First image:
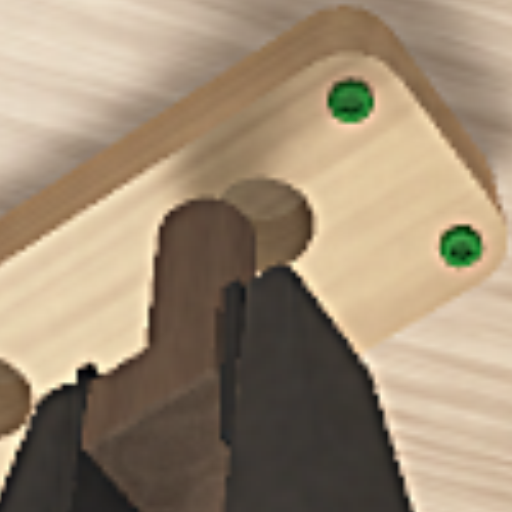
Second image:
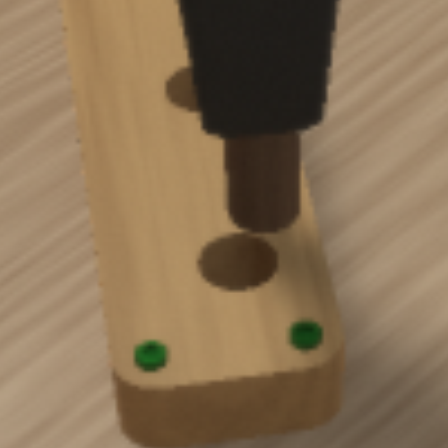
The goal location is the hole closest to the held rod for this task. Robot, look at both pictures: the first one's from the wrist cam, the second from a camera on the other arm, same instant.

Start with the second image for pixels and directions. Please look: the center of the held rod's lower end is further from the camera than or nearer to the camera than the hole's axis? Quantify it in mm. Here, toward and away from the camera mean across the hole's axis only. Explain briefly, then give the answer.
The second image: tip at (263, 208), hole at (238, 261)
The first image: tip at (206, 241), hole at (261, 225)
Let g be the gap along the axis, d the offset away from the second image's camera, and s the offset to the right in the second image
s ≈ 4.0 mm
In the second image it looks 7.4 mm out along the axis: 0.7 g + 0.71 d - 0.01 s = 7.4
In the first image it looks -5.8 mm across the axis (right is positive): -0.88 d - 0.47 s = -5.8
Solving: g = 6.1 mm, d = 4.5 mm
Answer: Further, 4.5 mm
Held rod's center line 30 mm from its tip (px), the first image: (197, 406)
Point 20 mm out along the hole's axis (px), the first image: (262, 323)
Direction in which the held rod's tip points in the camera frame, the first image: [0.00, -0.42, 0.91]
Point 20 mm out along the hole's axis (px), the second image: (232, 157)
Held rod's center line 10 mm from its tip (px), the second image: (261, 155)
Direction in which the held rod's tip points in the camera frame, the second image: [-0.01, 0.67, 0.75]
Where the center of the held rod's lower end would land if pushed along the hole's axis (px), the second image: (265, 238)
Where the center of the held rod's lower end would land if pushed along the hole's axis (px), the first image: (207, 213)
